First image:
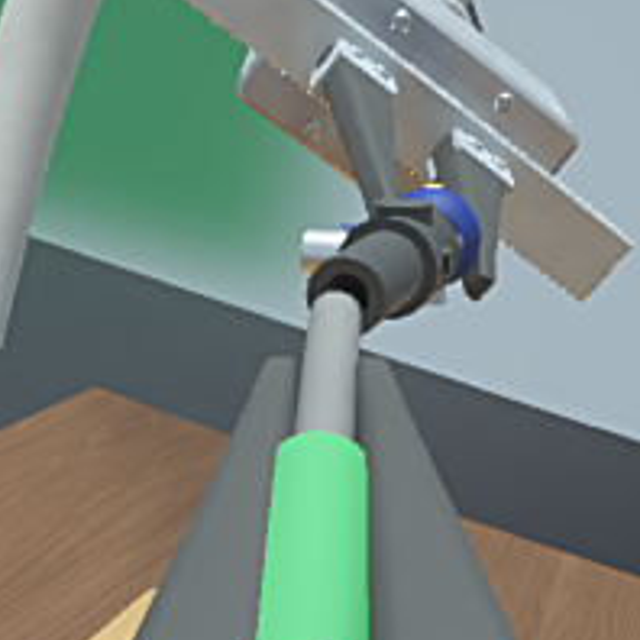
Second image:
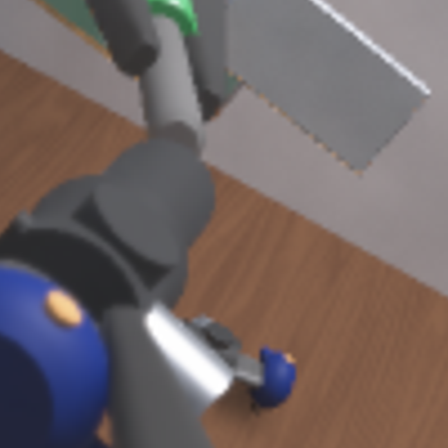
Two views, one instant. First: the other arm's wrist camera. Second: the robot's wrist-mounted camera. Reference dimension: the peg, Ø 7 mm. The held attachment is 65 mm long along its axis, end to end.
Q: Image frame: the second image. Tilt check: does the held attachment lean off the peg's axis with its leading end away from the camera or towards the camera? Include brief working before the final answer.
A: Leading end at (161, 193)
50 mm back along its center line: (30, 341)
If it were straight, that would be at (188, 373)
The difference has a component of 49.0 px towards the camera
At about 10.43 px/mm, that's 49.0 / 10.43 = 4.7 mm
Its rear end leans asin(4.7 / 50) = 5° that way, so its leading end points away from the camera
Final answer: away
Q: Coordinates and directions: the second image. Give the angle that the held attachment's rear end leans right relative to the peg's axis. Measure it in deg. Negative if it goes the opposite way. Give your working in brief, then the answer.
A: Leading end at (161, 193)
50 mm back along its center line: (30, 341)
If it were straight, that would be at (188, 373)
The difference has a component of 151.3 px left
At about 11.33 px/mm, that's 151.3 / 11.33 = 13.4 mm
Its rear end leans asin(13.4 / 50) = 16° that way, so its leading end points right
Final answer: -16
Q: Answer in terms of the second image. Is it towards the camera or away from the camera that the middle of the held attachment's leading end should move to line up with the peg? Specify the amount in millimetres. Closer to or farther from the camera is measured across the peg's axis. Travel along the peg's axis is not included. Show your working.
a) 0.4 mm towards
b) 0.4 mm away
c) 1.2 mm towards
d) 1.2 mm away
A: The second image: leading end at (161, 193), peg at (177, 140)
The first image: leading end at (345, 297), peg at (335, 313)
Let g be the gap along the axis, d the offset away from the second image's camera, and s the offset to the right in the second image
s ≈ -2.8 mm
In the second image it looks 5.4 mm out along the axis: 0.3 g + 0.95 d + 0.02 s = 5.4
In the first image it looks 2.5 mm out along the axis: 0.35 g - 0.67 d + 0.65 s = 2.5
Solving: g = 14.5 mm, d = 1.2 mm
Final answer: c
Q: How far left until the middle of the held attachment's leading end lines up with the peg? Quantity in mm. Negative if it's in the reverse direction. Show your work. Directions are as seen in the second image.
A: Leading end at (161, 193), peg at (177, 140)
Gap along the axis ≈ 14.7 mm
Pushed straight on, it lands at (155, 153)
Its miss has a component of 23.9 px left
Scale that way ≈ 8.43 px/mm
Offset = 23.9 / 8.43 = 2.8 mm
Final answer: -2.8
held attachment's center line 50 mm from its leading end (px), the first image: (419, 245)
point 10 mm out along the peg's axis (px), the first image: (338, 289)
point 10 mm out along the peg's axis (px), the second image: (182, 166)
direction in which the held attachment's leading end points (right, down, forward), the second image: [0.30, -0.30, 0.91]
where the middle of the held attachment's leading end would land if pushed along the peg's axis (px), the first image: (342, 332)
